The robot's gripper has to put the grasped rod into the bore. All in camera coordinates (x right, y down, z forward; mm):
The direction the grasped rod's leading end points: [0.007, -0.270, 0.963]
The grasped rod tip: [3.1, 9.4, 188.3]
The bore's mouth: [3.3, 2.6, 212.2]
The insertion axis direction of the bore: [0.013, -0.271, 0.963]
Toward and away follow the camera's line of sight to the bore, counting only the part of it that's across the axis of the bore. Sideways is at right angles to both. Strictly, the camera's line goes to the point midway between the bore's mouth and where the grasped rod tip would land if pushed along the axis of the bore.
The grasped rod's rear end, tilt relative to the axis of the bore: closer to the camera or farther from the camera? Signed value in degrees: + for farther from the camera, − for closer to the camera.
0.0
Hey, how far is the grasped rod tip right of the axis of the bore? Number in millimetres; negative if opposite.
0.1
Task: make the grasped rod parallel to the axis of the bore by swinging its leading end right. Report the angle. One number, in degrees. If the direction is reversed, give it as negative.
0.3
